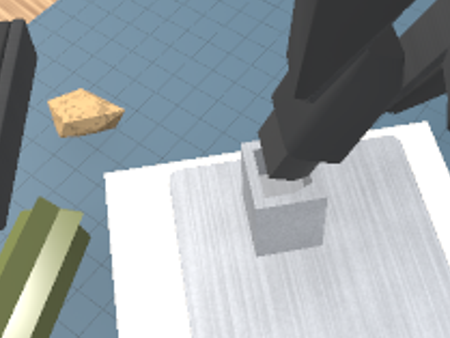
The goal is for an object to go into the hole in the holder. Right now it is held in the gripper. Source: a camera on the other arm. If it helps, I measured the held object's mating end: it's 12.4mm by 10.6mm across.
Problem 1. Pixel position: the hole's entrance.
[283, 169]
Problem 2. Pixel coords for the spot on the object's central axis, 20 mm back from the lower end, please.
[326, 101]
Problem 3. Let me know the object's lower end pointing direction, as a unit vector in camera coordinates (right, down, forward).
[-0.41, 0.66, 0.63]
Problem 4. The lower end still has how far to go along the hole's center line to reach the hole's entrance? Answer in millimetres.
5 mm
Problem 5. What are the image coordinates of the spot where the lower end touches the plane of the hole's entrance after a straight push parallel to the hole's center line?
[283, 169]
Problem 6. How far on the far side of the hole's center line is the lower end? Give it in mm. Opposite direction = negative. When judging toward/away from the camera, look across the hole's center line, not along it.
0
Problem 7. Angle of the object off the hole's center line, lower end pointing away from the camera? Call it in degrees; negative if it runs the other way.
-6
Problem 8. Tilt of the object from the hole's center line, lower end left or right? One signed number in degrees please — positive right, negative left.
-25
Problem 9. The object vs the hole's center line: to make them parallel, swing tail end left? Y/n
yes
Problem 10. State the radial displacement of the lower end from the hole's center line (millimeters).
0
